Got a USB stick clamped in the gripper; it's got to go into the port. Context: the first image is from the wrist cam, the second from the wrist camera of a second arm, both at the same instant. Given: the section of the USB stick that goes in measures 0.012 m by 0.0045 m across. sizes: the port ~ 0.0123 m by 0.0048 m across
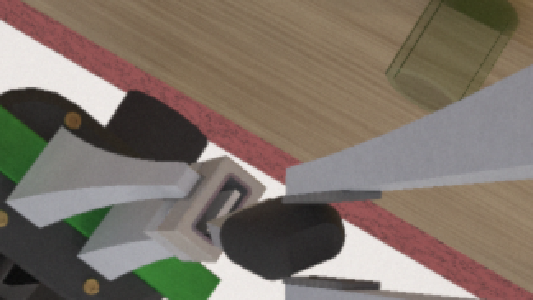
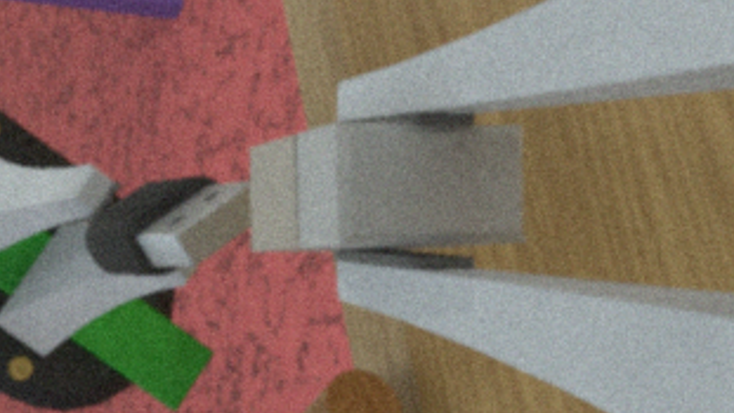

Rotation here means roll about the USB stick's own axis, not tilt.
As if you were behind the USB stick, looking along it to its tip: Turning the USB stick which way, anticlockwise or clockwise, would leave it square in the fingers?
Clockwise
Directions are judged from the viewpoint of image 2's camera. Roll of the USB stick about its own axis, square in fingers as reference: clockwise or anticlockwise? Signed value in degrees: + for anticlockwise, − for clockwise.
-21
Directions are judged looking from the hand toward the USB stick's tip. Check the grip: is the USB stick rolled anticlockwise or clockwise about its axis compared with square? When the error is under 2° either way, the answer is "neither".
Anticlockwise
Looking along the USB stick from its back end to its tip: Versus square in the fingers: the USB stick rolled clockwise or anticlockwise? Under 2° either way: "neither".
Anticlockwise
